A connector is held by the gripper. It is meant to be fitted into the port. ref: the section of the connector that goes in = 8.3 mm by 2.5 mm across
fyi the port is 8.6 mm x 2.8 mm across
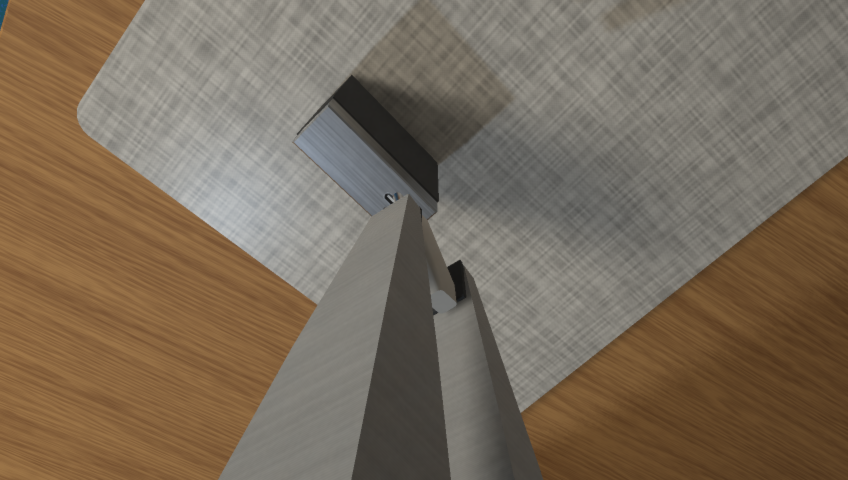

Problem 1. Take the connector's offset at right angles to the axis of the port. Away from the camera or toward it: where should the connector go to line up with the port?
Away from it
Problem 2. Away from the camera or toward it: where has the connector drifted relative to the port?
Toward it
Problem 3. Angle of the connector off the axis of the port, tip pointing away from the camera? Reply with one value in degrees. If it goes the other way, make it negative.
-18
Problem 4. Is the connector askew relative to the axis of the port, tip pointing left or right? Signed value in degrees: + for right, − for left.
-20
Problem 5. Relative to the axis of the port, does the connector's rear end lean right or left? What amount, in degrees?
Right, 20 deg
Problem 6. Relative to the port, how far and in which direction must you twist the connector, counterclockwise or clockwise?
Twist it 10° counterclockwise.
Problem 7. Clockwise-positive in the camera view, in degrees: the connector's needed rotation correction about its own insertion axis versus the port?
-10°
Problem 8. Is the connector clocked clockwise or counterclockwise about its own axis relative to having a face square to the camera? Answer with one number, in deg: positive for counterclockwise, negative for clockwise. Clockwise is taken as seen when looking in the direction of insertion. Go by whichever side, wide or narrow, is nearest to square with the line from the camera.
17
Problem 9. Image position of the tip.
(402, 201)
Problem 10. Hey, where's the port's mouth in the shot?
(393, 202)
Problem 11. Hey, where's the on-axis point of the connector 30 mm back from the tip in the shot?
(432, 278)
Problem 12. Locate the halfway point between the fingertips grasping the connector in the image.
(424, 245)
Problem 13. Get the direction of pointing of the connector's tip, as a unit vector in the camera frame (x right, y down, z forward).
[-0.27, -0.69, 0.67]
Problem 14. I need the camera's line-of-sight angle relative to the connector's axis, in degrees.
43 deg
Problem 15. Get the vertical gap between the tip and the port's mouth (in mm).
42.7 mm
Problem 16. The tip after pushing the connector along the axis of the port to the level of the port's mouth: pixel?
(408, 158)
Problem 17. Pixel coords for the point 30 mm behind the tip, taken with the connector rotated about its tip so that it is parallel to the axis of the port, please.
(396, 246)
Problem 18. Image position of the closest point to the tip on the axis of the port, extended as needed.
(385, 253)
